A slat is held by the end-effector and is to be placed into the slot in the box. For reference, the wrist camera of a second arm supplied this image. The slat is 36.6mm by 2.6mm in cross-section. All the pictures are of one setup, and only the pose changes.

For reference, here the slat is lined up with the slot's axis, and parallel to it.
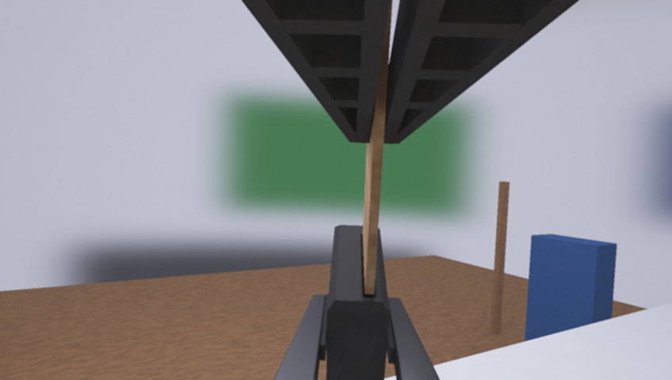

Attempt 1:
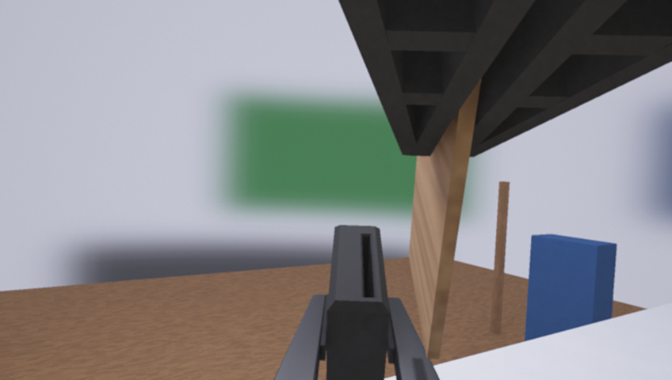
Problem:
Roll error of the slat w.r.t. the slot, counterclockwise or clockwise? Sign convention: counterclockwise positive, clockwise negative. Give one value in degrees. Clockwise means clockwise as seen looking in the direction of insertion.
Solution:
0.0

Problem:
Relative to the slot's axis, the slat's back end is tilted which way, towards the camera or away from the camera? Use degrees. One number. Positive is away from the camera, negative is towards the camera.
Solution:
-6.1

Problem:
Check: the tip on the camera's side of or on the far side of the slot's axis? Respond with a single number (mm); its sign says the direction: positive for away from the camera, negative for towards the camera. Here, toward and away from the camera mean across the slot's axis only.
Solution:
-29.2
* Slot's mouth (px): x=367, y=261
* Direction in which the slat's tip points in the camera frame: [0.01, 0.87, 0.49]

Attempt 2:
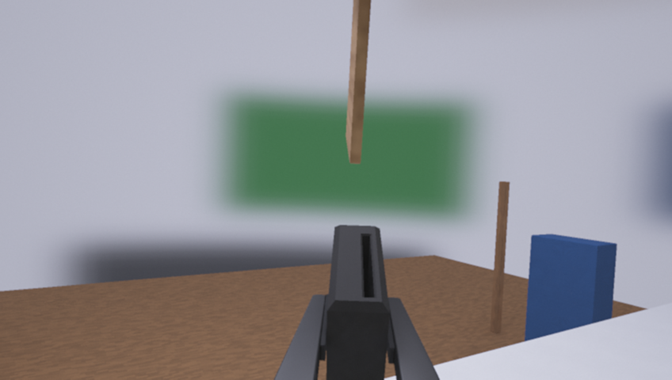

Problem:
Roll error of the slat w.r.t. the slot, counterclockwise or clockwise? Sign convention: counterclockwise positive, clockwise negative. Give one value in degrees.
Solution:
2.2

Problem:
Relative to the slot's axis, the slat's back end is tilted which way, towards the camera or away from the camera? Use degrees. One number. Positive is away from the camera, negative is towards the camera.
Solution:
5.8

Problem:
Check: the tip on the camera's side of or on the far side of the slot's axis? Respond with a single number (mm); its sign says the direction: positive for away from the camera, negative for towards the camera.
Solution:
-4.9
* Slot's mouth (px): x=367, y=261
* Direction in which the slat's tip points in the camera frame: [-0.05, 0.95, 0.30]

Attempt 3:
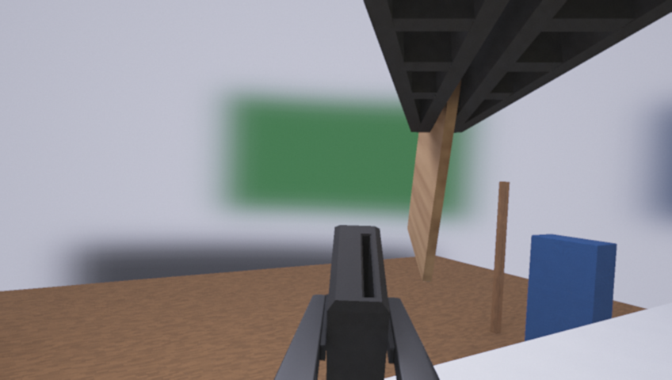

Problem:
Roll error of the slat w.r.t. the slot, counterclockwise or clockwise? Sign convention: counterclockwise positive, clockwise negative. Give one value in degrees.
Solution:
0.0

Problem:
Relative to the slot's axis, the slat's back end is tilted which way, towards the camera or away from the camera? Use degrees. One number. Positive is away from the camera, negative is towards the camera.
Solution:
4.1

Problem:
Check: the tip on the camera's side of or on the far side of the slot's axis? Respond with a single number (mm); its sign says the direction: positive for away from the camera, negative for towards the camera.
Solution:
3.3
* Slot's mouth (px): x=367, y=261
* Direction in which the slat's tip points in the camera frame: [-0.06, 0.94, 0.33]

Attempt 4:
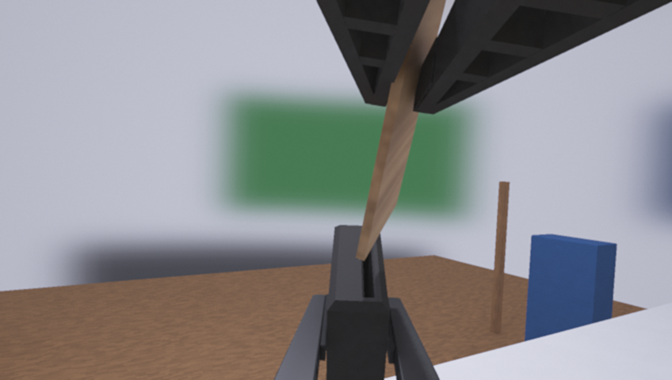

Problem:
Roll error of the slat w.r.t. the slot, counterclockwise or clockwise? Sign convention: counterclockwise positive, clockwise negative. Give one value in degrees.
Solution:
-18.8

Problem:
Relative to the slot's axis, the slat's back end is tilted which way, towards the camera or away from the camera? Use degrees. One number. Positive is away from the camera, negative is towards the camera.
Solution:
-5.2

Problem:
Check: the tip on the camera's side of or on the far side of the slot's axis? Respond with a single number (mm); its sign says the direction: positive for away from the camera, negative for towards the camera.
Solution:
1.6
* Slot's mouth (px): x=367, y=261
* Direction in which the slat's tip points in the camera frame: [-0.14, 0.86, 0.48]

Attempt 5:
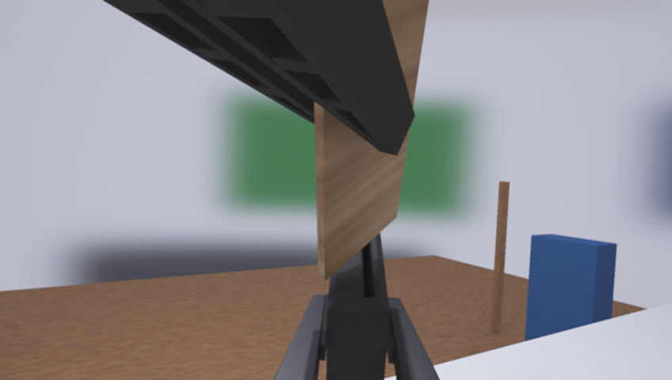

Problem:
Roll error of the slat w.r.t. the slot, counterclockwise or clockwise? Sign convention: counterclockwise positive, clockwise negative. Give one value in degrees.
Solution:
-39.2

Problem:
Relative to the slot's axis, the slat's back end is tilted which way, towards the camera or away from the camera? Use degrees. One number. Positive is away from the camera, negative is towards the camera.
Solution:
-18.7

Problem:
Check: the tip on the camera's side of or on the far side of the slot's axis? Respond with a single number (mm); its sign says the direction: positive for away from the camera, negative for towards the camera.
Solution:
1.6
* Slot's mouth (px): x=367, y=261
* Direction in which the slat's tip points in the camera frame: [-0.01, 0.74, 0.67]

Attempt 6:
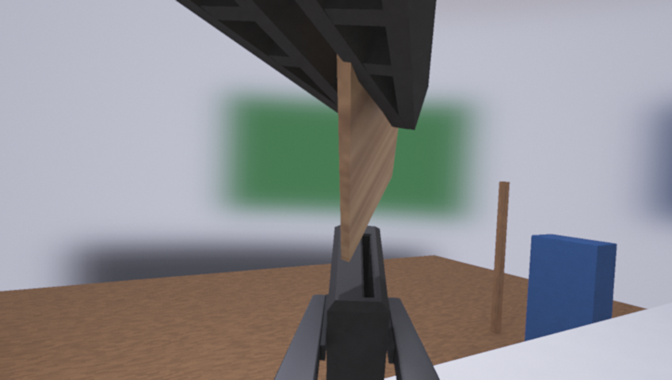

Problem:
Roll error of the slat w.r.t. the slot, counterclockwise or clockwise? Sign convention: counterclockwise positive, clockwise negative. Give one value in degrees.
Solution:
-22.5

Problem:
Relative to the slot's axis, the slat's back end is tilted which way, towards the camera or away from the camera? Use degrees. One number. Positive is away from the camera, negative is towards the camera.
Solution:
-28.7

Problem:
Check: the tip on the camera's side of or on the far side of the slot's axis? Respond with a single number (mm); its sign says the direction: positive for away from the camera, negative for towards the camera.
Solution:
3.8
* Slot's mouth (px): x=367, y=261
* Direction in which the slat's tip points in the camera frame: [0.02, 0.62, 0.79]

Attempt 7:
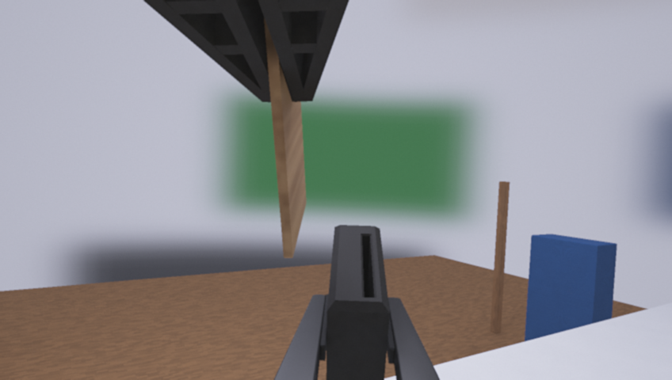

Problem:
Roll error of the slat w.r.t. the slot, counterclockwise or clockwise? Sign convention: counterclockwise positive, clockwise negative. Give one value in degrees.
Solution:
0.0

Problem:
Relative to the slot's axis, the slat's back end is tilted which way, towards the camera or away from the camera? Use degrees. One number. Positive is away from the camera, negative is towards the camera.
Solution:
0.0

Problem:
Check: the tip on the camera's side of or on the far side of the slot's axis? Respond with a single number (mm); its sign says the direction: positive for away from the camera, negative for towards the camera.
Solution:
0.7
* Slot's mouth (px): x=367, y=261
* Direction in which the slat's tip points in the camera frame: [0.02, 0.92, 0.39]
